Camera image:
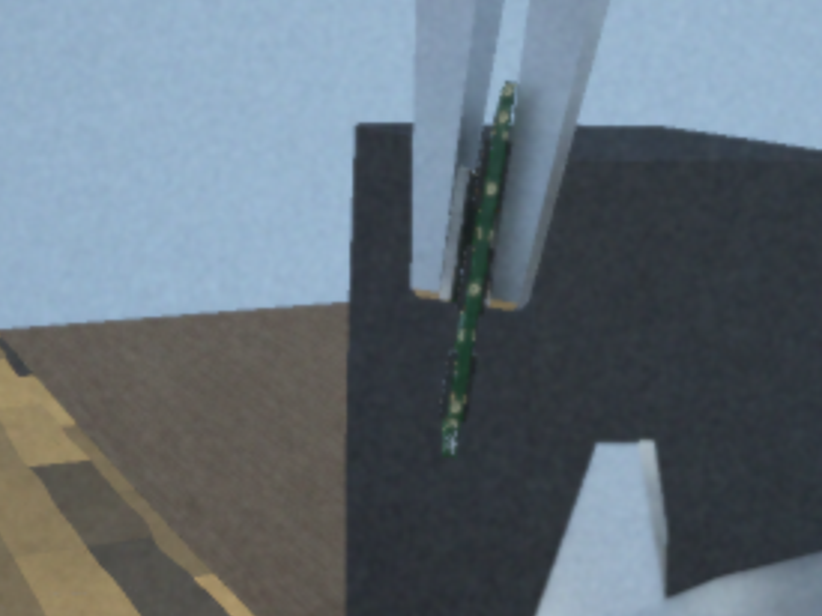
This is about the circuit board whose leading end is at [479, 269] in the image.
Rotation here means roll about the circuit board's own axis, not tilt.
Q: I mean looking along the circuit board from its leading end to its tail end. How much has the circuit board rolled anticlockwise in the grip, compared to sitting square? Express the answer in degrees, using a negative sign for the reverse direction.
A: -1
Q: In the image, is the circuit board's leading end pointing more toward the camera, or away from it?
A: toward
